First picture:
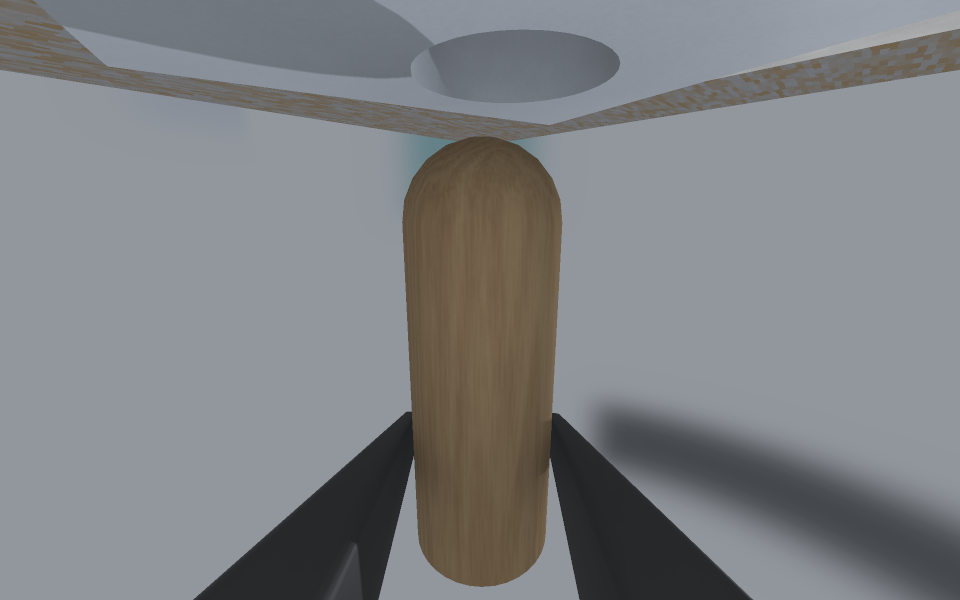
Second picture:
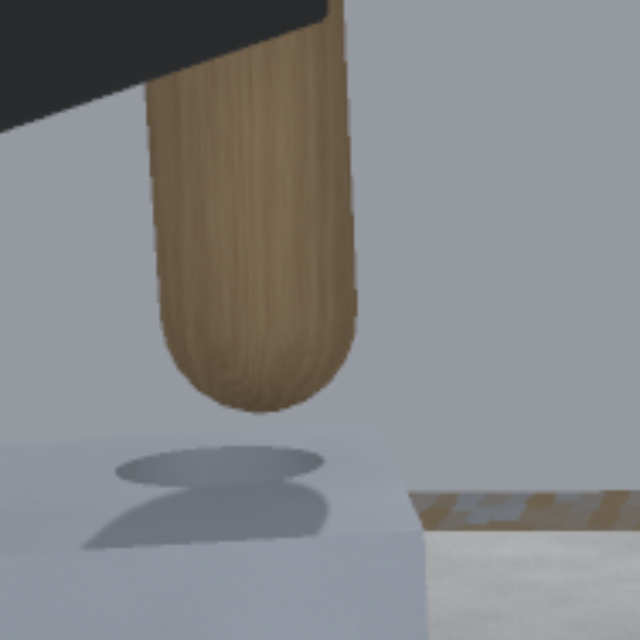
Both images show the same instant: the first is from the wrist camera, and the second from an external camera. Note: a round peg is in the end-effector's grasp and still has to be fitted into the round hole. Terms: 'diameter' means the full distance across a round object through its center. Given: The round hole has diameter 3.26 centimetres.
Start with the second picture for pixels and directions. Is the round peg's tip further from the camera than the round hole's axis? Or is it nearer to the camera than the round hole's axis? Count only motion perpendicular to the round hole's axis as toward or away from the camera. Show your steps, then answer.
The second picture: tip at (264, 409), round hole at (220, 466)
The first picture: tip at (482, 139), round hole at (512, 75)
Let g be the gap along the axis, d the offset away from the second picture's camera, and s the offset to the right in the second picture
s ≈ 7.3 mm
In the second picture it looks 8.2 mm out along the axis: 0.98 g + 0.19 d = 8.2
In the first picture it looks -5.3 mm across the axis (right is positive): 0.81 d - 0.58 s = -5.3
Solving: g = 8.6 mm, d = -1.3 mm
Answer: nearer

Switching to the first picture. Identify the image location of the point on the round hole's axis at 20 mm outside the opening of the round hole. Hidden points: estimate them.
(510, 204)

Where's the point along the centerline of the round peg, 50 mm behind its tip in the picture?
(481, 389)

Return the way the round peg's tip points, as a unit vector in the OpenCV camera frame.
[0.00, -0.97, -0.25]

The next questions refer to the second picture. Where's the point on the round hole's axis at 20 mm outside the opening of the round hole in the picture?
(211, 335)

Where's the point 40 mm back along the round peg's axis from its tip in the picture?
(249, 140)

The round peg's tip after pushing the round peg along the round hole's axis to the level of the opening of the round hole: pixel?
(267, 465)

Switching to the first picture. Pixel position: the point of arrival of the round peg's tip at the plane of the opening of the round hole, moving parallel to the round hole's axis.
(482, 86)

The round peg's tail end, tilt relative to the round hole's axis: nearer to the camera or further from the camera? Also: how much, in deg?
0 degrees

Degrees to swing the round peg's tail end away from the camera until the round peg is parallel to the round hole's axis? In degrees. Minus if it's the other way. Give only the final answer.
0
